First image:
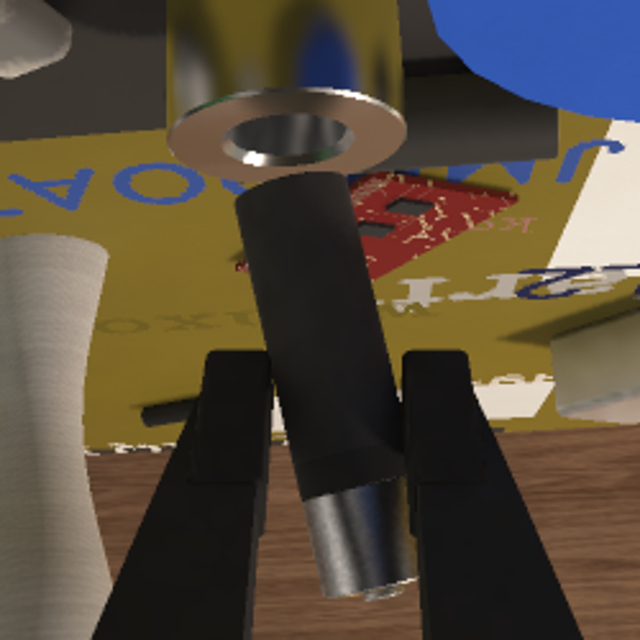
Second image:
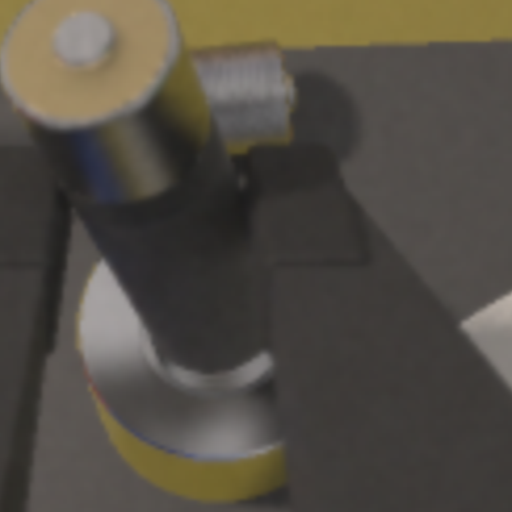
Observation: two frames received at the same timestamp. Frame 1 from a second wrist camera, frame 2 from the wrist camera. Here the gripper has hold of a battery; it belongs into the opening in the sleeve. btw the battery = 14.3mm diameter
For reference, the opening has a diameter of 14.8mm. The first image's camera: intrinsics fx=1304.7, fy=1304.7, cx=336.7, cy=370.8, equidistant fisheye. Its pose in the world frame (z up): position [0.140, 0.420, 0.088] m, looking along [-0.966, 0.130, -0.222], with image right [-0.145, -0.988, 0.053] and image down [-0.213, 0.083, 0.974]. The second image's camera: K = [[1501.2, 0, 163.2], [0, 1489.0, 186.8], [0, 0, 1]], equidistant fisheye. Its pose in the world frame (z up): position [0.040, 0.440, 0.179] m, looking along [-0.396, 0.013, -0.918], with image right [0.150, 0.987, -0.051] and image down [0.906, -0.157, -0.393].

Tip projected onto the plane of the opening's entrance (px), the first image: (287, 138)
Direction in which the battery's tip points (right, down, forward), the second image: [0.22, 0.48, 0.85]
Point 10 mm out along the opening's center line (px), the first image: (290, 215)
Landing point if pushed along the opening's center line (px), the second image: (216, 331)
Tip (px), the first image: (289, 188)
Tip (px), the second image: (215, 312)
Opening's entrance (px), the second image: (216, 324)
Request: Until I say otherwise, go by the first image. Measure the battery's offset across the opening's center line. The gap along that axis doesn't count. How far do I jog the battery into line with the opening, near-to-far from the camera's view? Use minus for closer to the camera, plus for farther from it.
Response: +0.9 mm
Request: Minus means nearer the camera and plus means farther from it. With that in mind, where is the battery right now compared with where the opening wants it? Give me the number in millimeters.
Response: -0.9 mm
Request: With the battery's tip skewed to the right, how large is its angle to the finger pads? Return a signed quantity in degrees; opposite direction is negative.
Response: -13
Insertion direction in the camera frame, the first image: [-0.05, -0.97, 0.22]
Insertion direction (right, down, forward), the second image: [0.05, 0.39, 0.92]
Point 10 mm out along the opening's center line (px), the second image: (214, 294)
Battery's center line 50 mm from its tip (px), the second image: (86, 45)
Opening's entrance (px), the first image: (287, 141)
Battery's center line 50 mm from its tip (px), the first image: (382, 586)
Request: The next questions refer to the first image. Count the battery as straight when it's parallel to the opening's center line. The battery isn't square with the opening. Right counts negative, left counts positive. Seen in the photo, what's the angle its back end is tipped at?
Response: -10°
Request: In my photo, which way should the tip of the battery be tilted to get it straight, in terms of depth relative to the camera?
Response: Away from the camera
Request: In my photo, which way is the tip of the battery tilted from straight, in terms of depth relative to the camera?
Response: Toward the camera
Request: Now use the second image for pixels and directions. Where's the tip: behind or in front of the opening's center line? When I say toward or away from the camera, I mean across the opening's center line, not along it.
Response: In front
